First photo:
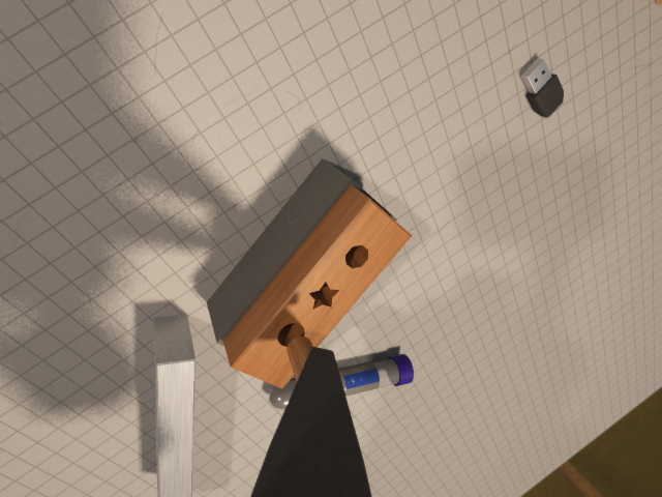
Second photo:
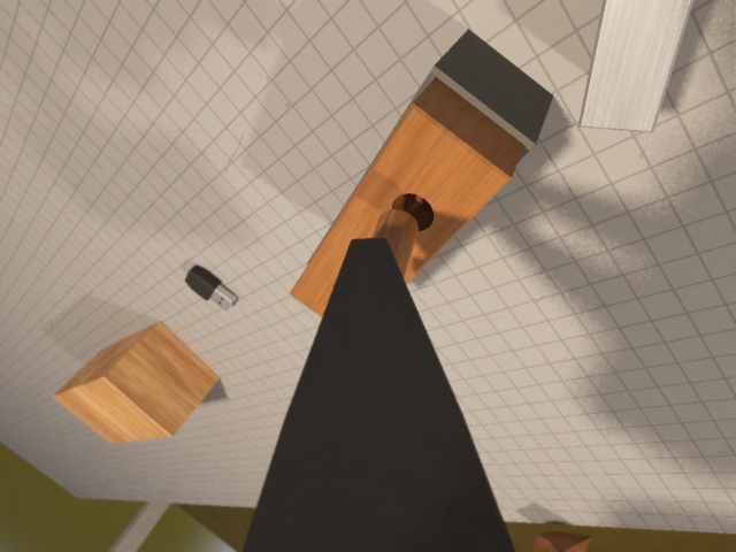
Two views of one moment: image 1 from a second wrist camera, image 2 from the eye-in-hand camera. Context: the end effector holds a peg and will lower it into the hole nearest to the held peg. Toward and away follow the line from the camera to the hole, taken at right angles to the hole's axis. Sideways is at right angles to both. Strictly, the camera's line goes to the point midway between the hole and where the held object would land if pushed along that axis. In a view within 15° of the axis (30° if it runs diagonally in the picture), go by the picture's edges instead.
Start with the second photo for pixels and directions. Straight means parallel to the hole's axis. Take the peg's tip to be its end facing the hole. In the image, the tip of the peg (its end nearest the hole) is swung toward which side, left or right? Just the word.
left
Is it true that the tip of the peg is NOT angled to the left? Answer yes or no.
no
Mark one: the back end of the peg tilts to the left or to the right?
right
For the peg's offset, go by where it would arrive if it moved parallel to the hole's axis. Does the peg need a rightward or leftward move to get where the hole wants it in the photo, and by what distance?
Rightward, 1.4 mm
